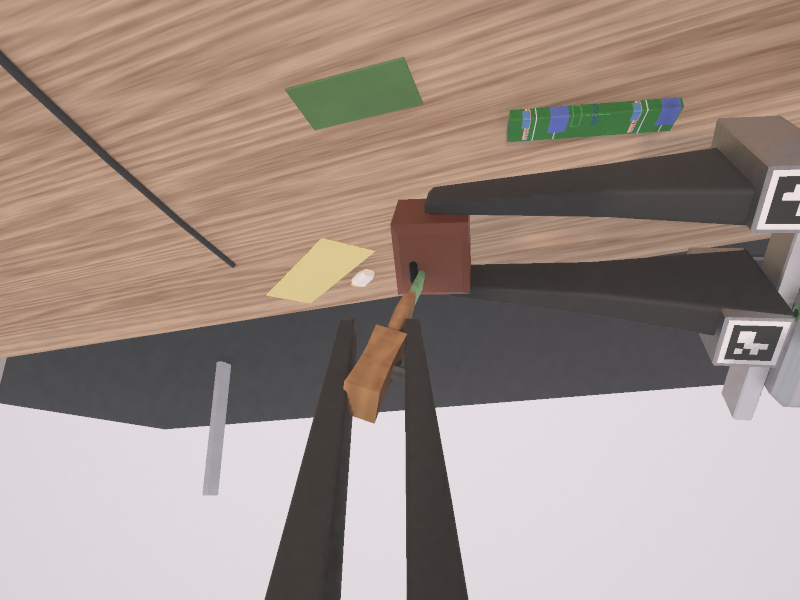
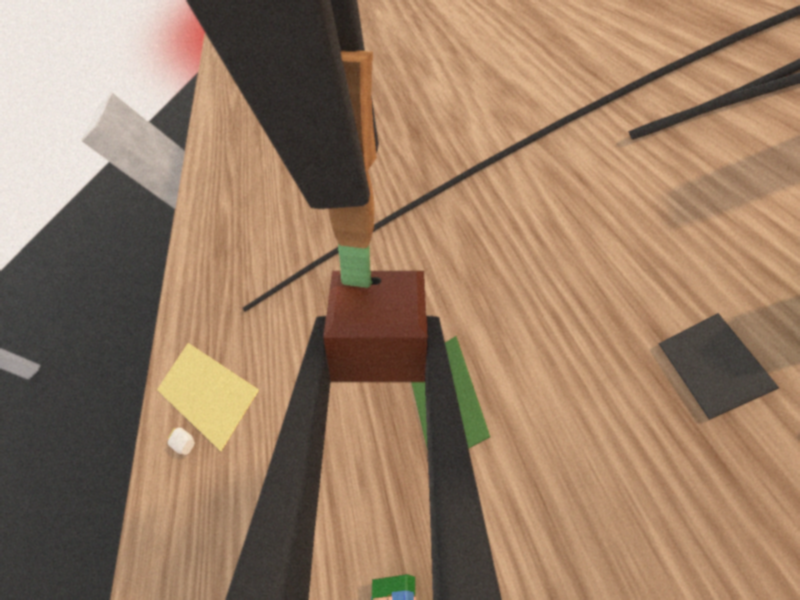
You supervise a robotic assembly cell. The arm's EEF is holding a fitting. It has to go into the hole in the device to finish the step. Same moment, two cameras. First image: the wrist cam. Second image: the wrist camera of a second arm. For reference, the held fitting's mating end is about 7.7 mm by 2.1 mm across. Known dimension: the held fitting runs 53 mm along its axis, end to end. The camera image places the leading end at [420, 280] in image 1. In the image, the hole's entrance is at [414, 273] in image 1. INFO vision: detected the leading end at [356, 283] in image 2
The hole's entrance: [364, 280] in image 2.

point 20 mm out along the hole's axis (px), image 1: [406, 310]
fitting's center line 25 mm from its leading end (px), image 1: [396, 329]
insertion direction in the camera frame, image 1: [0.13, -0.55, 0.83]
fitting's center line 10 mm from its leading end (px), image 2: [354, 249]
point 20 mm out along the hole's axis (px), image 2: [360, 217]
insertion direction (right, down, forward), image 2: [0.00, 0.68, 0.73]
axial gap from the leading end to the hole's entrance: 1 mm
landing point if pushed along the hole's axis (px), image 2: [356, 286]
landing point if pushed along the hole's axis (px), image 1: [421, 278]
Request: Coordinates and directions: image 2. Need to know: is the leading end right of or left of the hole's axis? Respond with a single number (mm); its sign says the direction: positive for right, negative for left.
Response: -2
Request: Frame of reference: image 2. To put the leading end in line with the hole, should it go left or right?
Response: right
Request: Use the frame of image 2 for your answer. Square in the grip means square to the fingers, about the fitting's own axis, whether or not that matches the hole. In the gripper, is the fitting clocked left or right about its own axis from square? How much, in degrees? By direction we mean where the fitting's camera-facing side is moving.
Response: 8° left
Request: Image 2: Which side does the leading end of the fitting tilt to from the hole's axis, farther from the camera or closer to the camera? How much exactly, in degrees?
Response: 10° closer
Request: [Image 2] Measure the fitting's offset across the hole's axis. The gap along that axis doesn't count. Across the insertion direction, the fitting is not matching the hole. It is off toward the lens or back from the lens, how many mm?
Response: Toward the lens, 2 mm.
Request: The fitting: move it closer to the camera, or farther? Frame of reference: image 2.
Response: Farther
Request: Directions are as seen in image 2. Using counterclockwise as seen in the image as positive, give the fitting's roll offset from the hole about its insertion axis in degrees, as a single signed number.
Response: -14
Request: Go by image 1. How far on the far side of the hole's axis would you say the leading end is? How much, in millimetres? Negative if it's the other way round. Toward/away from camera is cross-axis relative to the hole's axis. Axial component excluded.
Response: 1
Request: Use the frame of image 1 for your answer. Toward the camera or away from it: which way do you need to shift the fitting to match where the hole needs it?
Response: Toward
